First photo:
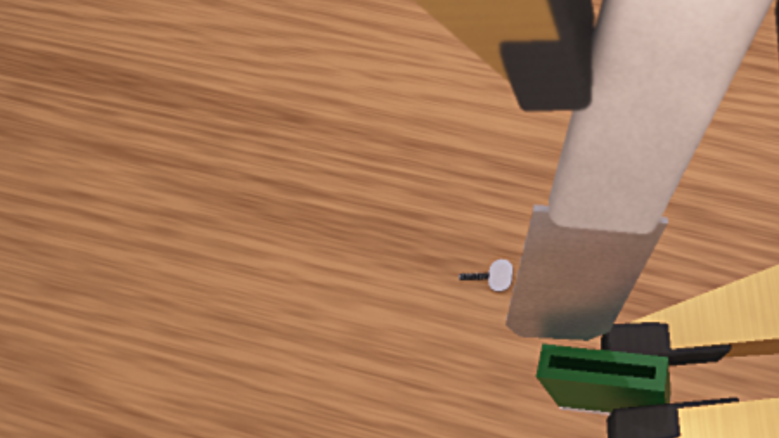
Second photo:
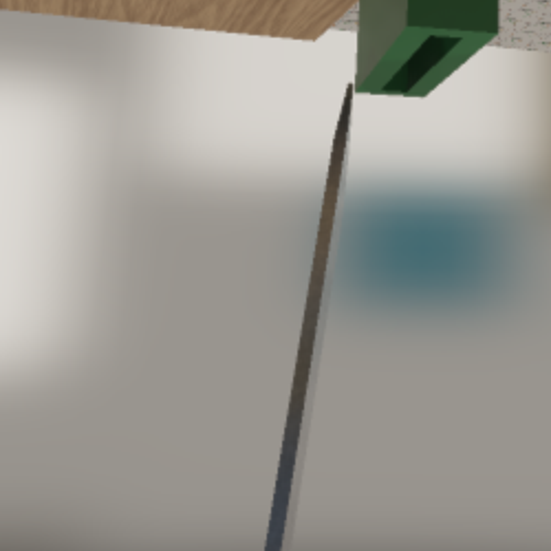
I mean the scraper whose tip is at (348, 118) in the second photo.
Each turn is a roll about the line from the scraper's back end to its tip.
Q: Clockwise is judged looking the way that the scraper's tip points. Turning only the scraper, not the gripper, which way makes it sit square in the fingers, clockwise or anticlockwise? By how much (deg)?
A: clockwise, 1 degree
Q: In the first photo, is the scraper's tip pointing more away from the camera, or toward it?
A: away
